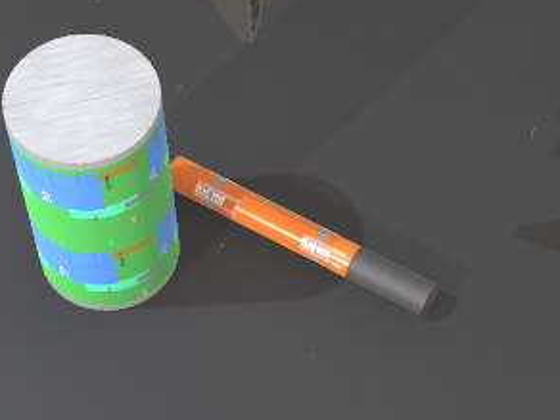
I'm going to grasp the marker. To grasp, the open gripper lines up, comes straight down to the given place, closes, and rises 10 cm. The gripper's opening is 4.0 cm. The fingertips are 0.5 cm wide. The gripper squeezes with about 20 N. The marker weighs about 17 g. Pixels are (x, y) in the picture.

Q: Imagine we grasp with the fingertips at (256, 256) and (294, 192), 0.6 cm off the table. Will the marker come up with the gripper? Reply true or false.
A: true
